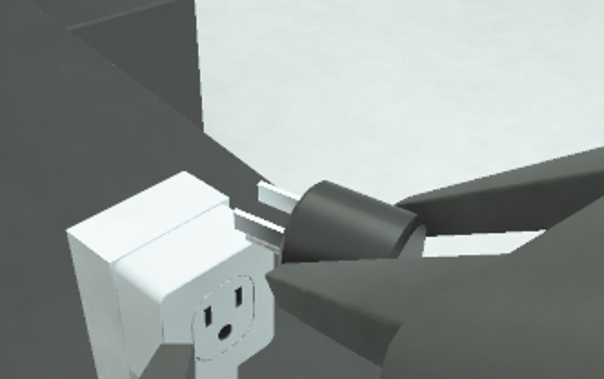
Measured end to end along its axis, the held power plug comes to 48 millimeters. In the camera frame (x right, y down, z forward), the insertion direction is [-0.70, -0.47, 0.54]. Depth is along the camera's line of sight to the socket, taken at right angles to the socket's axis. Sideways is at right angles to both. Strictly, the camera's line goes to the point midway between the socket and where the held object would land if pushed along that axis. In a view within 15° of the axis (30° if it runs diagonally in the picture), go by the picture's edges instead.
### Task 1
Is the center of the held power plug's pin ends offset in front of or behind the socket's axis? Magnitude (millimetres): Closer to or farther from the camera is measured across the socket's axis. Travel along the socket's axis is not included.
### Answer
In front, 29.3 mm
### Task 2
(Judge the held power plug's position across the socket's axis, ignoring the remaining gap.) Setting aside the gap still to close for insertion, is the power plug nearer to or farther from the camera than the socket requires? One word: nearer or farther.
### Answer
nearer
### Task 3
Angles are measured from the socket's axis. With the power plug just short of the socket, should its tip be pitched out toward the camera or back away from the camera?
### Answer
Back away from the camera
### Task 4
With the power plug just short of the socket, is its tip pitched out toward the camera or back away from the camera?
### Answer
Out toward the camera
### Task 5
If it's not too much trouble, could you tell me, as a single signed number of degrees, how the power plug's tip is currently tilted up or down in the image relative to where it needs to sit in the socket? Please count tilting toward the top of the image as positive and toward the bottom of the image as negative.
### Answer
-9°
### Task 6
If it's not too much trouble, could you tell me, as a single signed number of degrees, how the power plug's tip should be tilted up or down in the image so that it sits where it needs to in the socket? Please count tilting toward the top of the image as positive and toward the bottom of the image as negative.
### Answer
+9°
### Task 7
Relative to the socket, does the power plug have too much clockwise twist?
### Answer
No.
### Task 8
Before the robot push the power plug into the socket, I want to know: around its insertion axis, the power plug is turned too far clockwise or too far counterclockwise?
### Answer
Too far counterclockwise
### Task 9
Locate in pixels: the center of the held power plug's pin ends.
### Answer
(247, 217)
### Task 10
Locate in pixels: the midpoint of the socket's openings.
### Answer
(224, 318)
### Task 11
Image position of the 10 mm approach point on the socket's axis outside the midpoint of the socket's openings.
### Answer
(246, 334)
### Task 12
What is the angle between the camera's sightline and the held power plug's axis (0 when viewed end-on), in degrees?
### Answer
66°
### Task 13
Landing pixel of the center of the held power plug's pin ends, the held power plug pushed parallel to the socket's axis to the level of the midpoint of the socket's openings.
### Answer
(229, 206)
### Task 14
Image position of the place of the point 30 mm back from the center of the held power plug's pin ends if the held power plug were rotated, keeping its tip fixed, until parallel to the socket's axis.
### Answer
(326, 266)
